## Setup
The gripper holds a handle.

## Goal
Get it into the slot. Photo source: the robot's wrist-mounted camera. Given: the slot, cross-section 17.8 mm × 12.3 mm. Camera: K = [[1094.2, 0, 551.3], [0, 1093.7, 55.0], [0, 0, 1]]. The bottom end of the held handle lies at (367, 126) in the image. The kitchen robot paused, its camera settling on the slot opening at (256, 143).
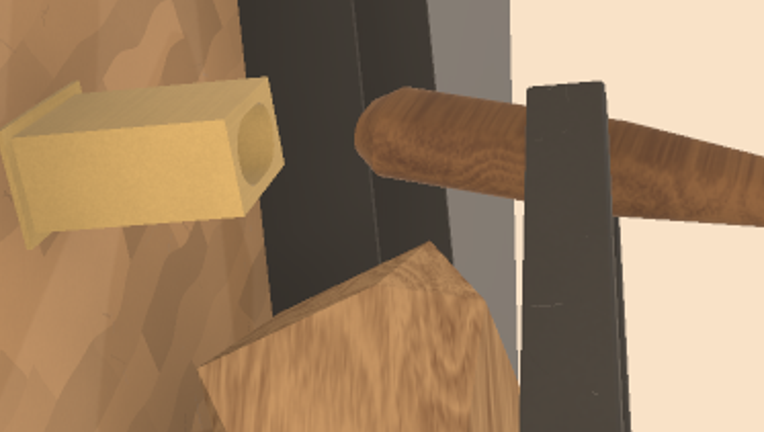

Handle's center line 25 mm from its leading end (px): (533, 153)
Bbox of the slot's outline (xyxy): [237, 102, 273, 185]
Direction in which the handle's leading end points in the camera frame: [-0.97, -0.14, 0.22]
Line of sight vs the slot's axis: 70°
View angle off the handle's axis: 68°

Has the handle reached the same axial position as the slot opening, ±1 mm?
No
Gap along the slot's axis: 26.7 mm
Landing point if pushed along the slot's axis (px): (190, 141)

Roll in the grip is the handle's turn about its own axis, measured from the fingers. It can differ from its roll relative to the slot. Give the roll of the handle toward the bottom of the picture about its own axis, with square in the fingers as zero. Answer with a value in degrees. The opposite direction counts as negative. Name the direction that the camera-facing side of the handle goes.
-18

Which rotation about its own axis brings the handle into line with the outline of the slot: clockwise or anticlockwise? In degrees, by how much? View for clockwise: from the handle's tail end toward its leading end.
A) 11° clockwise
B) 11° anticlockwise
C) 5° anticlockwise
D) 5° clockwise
A

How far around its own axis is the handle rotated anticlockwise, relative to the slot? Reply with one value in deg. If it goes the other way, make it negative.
11

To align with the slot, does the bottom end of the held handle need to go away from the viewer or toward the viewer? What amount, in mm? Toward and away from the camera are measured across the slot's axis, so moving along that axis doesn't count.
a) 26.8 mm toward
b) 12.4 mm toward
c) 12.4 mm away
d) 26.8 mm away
d

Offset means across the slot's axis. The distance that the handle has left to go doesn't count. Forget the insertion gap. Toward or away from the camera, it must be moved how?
Away from the camera

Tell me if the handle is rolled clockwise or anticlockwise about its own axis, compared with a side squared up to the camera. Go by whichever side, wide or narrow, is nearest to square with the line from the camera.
Anticlockwise

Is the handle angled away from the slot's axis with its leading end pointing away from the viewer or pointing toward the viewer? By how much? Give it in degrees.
7° away

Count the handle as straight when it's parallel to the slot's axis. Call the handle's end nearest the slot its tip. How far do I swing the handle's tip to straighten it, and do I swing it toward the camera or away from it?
7°, toward the camera

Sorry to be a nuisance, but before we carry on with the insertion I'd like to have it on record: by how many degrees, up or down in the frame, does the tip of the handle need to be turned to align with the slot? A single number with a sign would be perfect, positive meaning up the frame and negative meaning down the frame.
-13°

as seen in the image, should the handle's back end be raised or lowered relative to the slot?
it should be raised.
